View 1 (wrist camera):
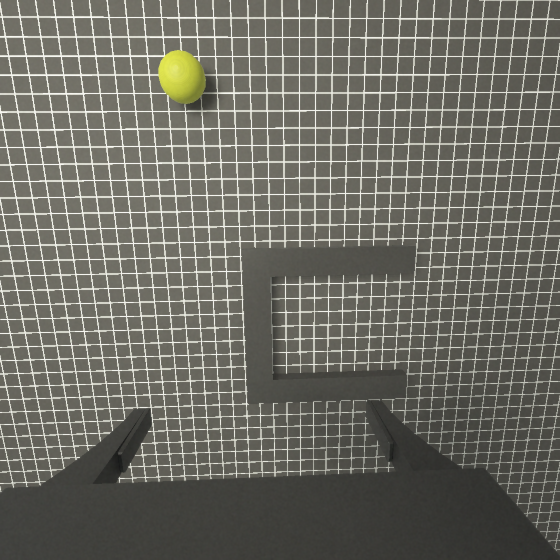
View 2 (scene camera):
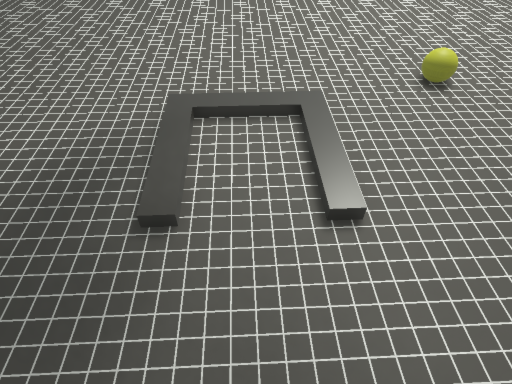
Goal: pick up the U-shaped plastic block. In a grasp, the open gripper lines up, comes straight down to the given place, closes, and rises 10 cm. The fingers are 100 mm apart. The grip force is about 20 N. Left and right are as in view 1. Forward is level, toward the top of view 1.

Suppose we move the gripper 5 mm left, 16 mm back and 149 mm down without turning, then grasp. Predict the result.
It's held firmly, and lifts cleanly.

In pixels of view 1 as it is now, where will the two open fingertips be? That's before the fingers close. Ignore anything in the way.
(205, 332) and (311, 329)

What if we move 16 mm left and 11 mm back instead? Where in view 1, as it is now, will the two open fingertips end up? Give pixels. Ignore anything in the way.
(118, 438) and (330, 430)

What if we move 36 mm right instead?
(229, 413) and (439, 406)

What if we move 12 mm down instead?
(160, 400) and (358, 394)

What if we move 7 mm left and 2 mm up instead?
(133, 419) and (351, 411)
